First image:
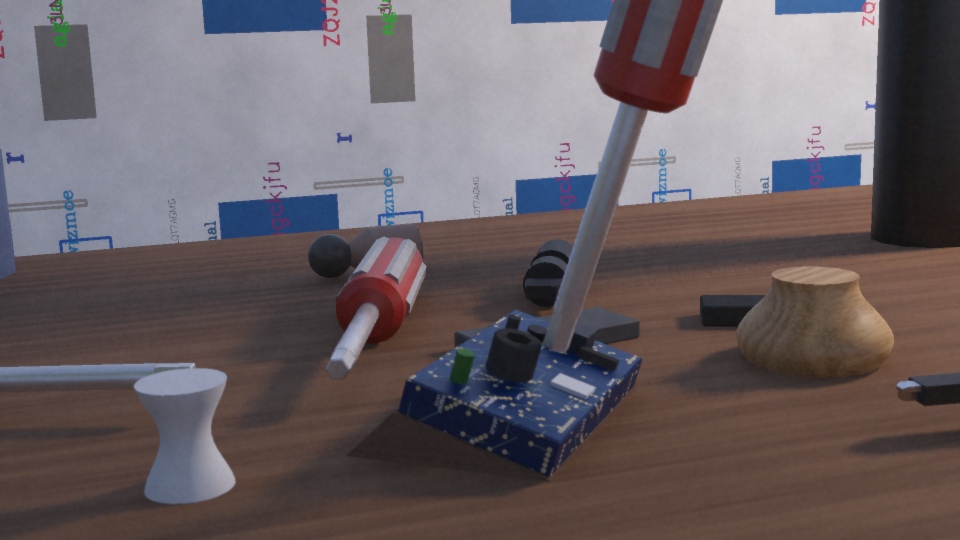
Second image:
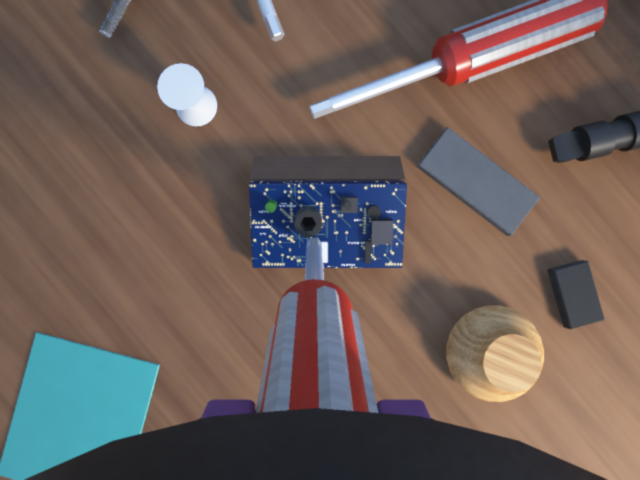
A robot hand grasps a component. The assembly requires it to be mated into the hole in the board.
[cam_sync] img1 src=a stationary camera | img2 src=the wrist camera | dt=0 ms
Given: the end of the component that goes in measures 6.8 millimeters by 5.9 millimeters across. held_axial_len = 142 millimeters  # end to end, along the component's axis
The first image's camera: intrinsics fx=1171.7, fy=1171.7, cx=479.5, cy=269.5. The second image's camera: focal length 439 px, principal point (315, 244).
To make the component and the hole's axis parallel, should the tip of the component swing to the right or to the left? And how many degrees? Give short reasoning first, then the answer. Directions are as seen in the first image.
Tip at (555, 347)
50 mm back along its center line: (617, 158)
If it were straight, that would be at (610, 156)
The difference has a component of 6.8 px to the right
At about 4.27 px/mm, that's 6.8 / 4.27 = 1.6 mm
Its rear end leans asin(1.6 / 50) = 2° that way, so its tip points to the left
Final answer: 2 deg right
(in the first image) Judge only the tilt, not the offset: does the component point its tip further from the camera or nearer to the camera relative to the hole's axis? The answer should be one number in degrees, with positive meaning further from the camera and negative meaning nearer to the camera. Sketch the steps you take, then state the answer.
Tip at (555, 347)
50 mm back along its center line: (617, 158)
If it were straight, that would be at (610, 156)
The difference has a component of 0.1 px nearer to the camera
At about 0.82 px/mm, that's 0.1 / 0.82 = 0.1 mm
Its rear end leans asin(0.1 / 50) = 0° that way
Final answer: 0
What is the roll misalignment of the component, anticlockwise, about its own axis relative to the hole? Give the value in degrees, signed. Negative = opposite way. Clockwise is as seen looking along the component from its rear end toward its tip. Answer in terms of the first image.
4
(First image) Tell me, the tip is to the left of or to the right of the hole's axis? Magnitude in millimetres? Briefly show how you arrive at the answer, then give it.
Tip at (555, 347), hole at (518, 338)
Gap along the axis ≈ 0.2 mm
Pushed straight in, it lands at (554, 348)
Its miss has a component of 37.8 px to the right
Scale that way ≈ 4.03 px/mm
Offset = 37.8 / 4.03 = 9.4 mm
Final answer: 9.4 mm right
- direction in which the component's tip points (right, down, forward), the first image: [-0.27, 0.91, 0.31]
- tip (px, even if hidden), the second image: (314, 243)
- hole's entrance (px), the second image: (308, 223)
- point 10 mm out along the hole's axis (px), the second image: (307, 229)
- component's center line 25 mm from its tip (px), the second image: (314, 264)
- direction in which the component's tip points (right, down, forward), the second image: [-0.01, -0.31, 0.95]
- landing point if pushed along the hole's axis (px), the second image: (314, 243)
